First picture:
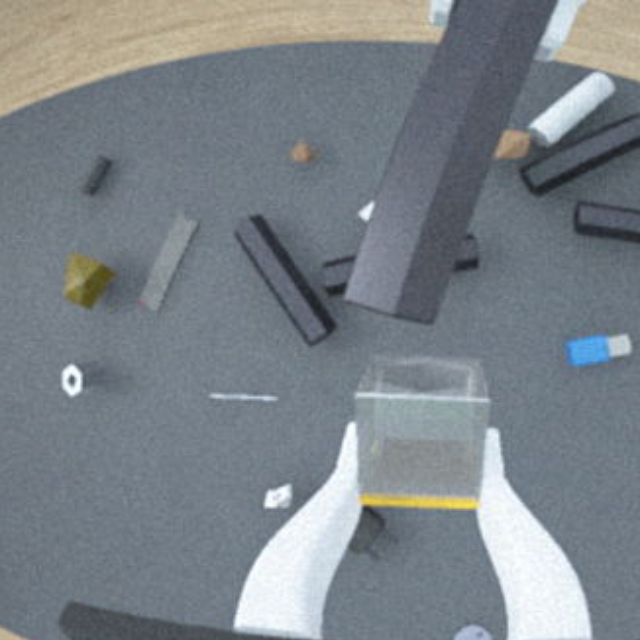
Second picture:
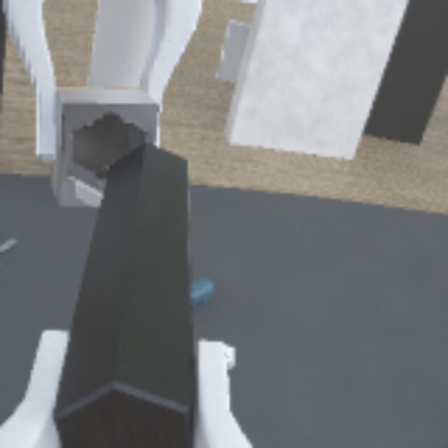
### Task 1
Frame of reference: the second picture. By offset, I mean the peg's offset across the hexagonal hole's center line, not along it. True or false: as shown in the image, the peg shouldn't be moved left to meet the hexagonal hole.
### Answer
False
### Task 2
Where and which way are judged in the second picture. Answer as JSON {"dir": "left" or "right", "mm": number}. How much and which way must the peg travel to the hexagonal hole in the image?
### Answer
{"dir": "left", "mm": 8.5}
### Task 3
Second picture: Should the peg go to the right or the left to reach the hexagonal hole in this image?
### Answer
The left
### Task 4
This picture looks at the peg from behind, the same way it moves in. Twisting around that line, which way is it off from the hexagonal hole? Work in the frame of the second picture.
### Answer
Counterclockwise.
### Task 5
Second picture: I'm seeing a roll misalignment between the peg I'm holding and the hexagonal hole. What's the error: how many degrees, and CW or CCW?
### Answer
11.1° CCW
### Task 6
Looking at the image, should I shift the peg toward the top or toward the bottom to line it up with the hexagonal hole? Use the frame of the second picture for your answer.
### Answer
Shift it toward the top of the image.
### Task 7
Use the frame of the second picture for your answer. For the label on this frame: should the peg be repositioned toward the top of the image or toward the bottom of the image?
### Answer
Top
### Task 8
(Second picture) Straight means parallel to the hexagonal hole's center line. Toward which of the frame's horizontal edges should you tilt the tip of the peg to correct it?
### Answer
Toward the bottom edge
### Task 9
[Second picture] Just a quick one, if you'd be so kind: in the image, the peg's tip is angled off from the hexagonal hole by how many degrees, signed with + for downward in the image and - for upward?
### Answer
-4.5°
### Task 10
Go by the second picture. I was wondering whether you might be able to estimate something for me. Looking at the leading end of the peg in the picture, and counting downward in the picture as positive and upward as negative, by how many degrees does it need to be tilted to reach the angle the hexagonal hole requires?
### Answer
+4.5°
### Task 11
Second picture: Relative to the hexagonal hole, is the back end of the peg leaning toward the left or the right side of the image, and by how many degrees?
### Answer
Toward the left side, 15.6 degrees
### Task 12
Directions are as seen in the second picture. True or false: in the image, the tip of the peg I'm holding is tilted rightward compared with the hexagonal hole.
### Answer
True
